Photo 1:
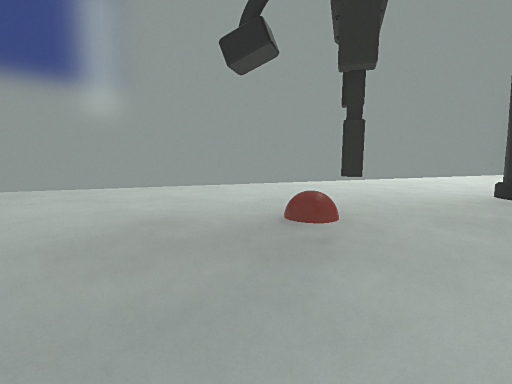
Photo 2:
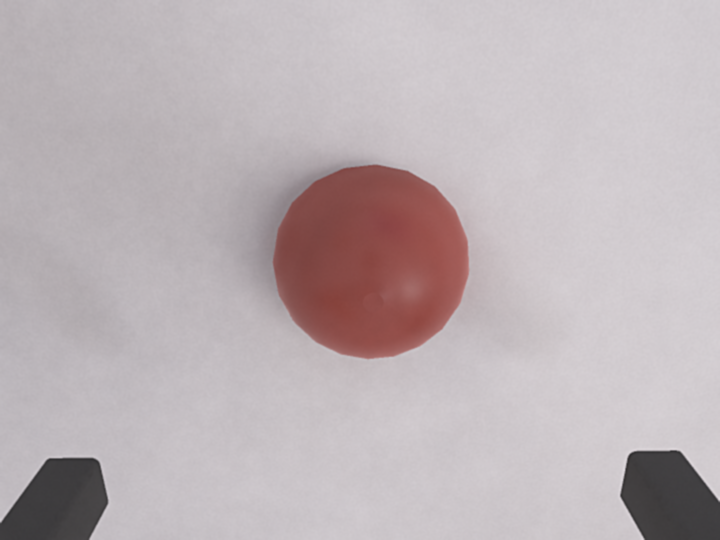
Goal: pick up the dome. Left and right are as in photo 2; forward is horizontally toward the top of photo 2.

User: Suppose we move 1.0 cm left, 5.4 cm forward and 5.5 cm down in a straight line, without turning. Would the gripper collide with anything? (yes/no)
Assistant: yes
